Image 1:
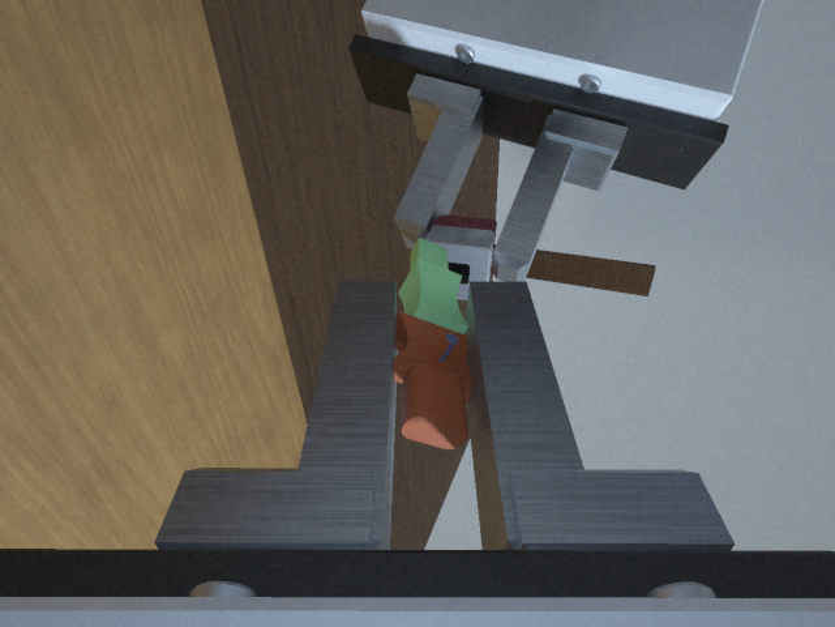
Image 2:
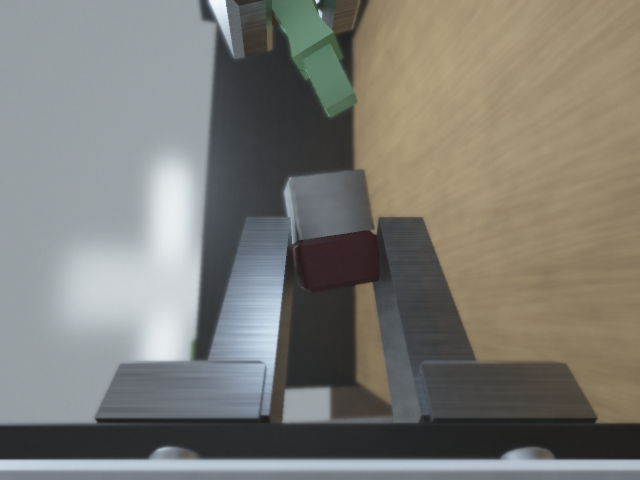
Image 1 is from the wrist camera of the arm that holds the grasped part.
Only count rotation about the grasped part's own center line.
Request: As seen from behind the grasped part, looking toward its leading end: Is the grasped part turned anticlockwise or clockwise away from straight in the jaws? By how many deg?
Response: 25° clockwise
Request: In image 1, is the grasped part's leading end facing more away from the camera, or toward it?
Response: away
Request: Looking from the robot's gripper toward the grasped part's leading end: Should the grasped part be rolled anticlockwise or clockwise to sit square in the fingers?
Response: anticlockwise
